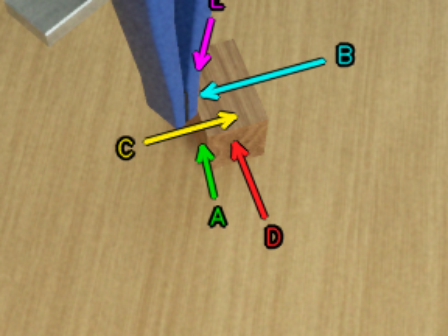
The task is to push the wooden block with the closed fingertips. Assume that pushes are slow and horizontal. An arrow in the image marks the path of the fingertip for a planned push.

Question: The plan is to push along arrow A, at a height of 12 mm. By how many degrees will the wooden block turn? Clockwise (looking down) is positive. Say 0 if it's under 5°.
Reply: 17
